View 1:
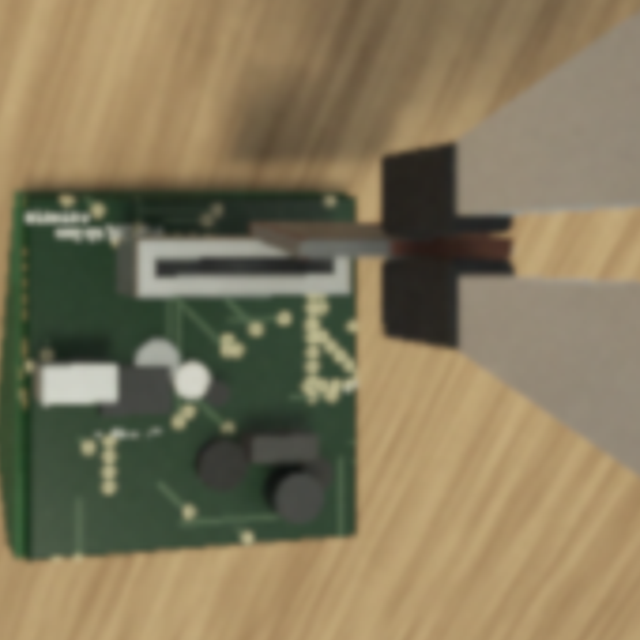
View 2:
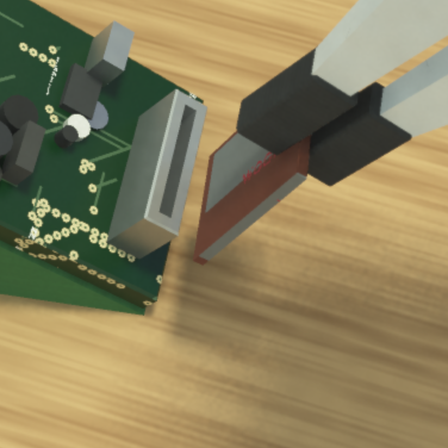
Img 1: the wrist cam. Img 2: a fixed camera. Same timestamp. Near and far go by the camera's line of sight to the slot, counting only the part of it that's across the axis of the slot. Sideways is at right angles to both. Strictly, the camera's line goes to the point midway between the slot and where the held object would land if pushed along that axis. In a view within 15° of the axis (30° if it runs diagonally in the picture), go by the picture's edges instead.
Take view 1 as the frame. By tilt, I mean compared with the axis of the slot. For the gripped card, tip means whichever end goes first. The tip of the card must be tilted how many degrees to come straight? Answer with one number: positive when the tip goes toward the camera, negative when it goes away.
+6°
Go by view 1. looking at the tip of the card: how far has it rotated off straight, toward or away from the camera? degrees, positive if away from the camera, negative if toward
+6°
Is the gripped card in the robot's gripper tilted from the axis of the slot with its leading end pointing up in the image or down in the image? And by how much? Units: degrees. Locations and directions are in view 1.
4° up
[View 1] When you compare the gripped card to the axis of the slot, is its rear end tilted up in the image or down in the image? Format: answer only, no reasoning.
Down
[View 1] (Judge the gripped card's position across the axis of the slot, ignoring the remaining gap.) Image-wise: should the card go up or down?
Down
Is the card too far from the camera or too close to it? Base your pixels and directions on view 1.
Too far from the camera, by 10.9 mm.
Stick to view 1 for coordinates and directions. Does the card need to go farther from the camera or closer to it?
Closer to the camera, by 10.9 mm.
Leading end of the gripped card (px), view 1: [340, 230]
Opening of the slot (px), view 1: [246, 266]
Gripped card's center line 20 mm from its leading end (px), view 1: [380, 240]
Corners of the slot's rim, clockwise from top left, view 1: [155, 257], [334, 255], [334, 275], [155, 277]
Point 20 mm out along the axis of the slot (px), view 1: [293, 270]
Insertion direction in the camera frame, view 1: [-0.32, 0.01, 0.95]
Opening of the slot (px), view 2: [178, 159]
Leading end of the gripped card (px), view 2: [205, 209]
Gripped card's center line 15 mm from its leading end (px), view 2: [251, 169]
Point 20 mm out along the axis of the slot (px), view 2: [240, 117]
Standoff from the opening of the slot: 5.9 mm
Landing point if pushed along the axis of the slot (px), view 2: [187, 220]
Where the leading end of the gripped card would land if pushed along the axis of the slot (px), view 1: [325, 230]
